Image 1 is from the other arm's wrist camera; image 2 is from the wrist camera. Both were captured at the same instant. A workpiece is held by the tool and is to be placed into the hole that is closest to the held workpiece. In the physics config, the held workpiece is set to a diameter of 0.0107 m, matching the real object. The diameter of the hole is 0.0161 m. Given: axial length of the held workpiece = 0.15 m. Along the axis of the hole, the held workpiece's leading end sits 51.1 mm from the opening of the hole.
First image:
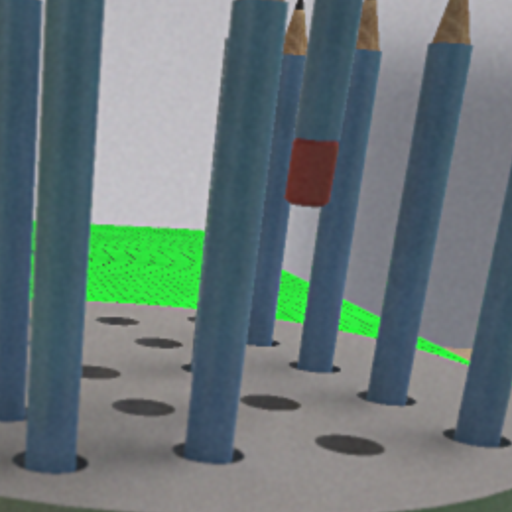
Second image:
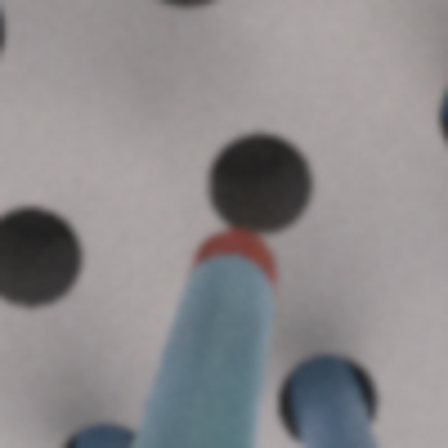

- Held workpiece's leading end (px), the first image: (306, 203)
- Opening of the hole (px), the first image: (270, 402)
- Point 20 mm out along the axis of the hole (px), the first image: (280, 327)
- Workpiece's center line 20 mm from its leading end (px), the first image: (320, 114)
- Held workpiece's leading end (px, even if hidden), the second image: (234, 269)
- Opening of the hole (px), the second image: (260, 184)
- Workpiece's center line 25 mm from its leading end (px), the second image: (223, 321)
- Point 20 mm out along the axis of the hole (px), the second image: (268, 212)
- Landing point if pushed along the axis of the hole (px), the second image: (219, 188)
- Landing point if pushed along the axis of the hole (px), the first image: (277, 409)

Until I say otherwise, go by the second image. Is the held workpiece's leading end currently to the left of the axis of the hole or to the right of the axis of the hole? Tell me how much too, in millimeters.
6.2 mm left

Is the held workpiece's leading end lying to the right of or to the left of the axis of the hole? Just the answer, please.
Left

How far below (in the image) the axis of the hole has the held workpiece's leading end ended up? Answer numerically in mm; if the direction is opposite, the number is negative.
0.4
